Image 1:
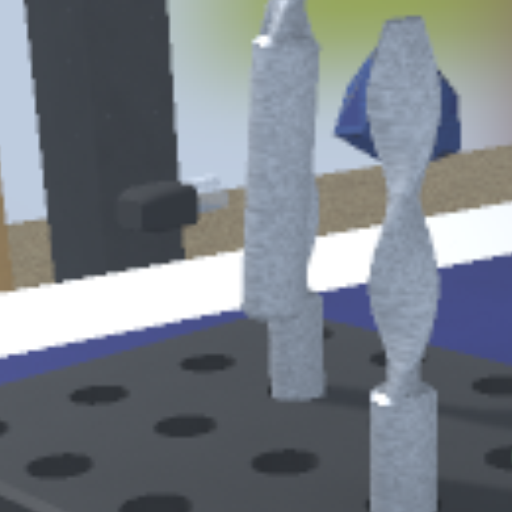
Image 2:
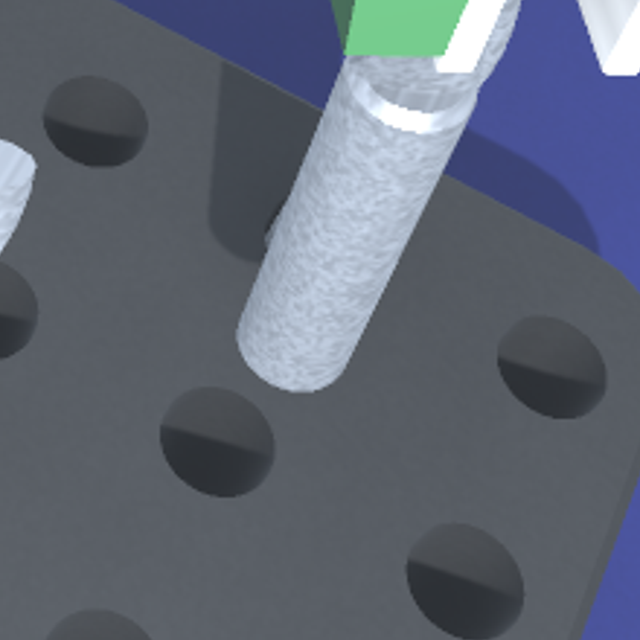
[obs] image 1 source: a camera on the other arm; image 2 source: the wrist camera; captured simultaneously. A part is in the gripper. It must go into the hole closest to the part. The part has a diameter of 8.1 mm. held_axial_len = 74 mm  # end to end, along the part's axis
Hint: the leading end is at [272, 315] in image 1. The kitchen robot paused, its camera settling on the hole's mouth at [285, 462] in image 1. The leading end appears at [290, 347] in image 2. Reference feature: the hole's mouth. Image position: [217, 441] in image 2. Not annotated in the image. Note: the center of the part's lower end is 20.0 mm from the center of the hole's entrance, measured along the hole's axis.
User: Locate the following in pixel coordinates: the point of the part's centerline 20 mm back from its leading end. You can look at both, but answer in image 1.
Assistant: [280, 153]

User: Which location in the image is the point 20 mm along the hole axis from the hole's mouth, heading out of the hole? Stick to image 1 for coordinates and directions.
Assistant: [280, 315]

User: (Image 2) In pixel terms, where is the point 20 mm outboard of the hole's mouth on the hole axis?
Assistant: [287, 333]

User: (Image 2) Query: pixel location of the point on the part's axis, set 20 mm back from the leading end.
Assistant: [359, 194]

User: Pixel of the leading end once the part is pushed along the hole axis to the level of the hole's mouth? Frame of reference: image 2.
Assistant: [219, 453]

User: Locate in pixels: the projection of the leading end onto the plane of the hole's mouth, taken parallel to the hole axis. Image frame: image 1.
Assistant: [278, 461]

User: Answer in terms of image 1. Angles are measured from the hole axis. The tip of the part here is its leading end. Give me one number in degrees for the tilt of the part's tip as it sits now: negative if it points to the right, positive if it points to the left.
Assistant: +5°

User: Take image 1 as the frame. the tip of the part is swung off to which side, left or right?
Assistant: left

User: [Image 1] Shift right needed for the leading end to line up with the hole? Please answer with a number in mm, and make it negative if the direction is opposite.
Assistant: 1.0

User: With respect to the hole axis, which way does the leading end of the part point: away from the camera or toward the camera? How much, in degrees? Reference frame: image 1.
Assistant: 1° toward

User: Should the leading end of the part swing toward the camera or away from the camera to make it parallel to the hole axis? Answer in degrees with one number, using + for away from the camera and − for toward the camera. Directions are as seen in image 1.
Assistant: 1

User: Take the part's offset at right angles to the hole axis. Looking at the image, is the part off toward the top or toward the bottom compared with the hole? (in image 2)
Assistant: It's off toward the bottom of the image.
